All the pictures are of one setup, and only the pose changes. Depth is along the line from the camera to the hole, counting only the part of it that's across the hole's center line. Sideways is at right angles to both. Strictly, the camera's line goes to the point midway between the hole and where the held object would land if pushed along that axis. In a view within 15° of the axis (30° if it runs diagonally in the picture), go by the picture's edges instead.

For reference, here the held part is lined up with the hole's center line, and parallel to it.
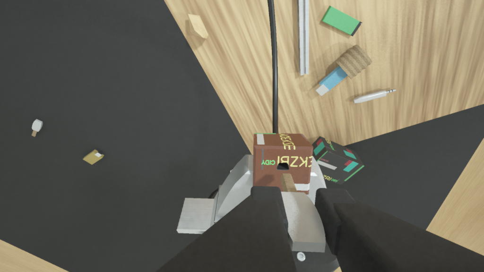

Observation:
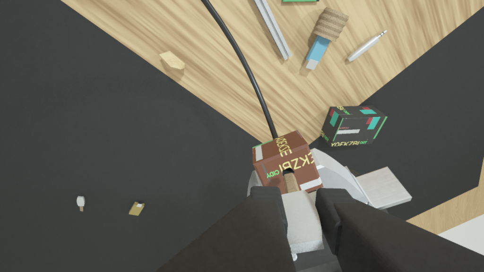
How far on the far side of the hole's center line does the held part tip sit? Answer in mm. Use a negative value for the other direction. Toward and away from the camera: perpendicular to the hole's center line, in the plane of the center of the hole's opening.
-3.8

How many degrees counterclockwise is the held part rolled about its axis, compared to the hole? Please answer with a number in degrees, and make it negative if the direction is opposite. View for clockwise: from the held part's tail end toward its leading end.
-7
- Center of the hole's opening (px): [287, 172]
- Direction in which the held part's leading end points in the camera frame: [0.10, -0.26, 0.96]

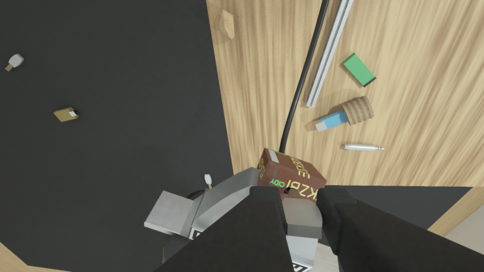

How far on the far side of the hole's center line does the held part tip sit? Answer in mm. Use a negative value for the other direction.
-1.2

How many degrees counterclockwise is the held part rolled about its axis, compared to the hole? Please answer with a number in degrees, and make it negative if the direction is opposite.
19
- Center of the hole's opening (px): [290, 191]
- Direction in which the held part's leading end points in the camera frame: [0.18, 0.02, 0.98]

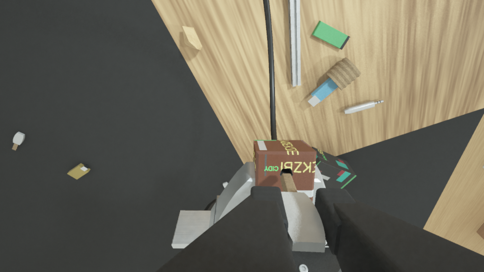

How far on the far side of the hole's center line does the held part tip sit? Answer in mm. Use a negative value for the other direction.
-1.7

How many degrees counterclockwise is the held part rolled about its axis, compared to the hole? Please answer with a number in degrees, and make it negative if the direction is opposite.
0
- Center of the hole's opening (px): [286, 172]
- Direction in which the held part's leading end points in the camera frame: [0.06, -0.26, 0.96]

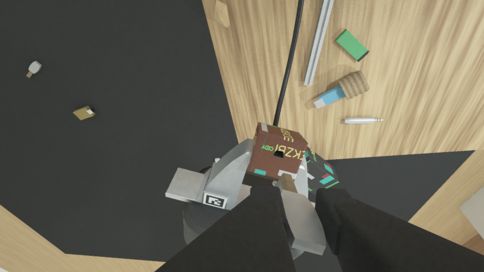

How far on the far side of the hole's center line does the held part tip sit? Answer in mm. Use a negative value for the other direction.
0.0

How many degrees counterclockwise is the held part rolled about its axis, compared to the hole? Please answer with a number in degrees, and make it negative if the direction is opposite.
0
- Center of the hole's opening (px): [279, 154]
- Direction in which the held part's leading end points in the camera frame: [0.06, -0.26, 0.96]

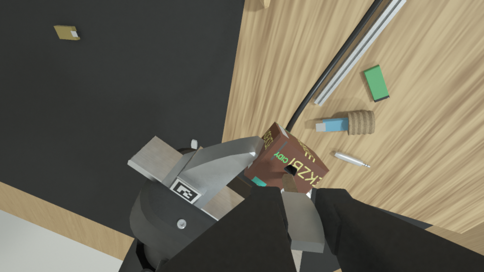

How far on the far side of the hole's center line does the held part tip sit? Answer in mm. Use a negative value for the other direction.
1.4

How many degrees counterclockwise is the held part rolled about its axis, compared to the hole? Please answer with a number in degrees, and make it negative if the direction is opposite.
34
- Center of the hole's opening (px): [291, 170]
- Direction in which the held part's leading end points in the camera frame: [0.08, -0.26, 0.96]

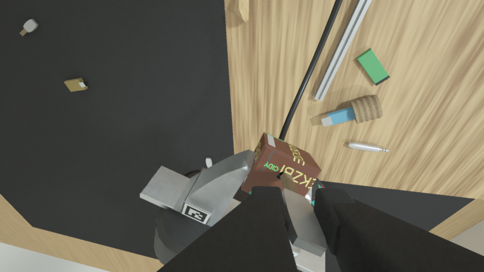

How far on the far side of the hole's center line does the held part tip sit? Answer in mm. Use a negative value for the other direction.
-1.5

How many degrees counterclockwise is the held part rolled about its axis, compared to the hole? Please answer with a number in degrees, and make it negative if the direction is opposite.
1
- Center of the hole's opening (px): [283, 176]
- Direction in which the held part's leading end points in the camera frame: [0.06, -0.26, 0.96]

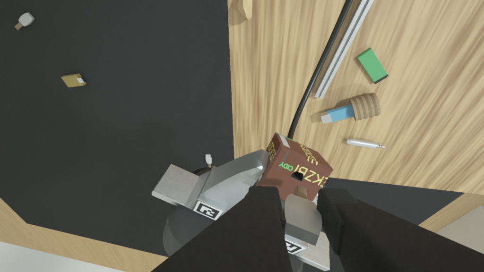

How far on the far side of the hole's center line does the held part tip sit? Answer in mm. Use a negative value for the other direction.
0.8

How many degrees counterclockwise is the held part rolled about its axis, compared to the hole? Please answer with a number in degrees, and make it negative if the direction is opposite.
11
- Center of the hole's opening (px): [297, 175]
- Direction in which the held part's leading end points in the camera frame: [0.27, -0.04, 0.96]
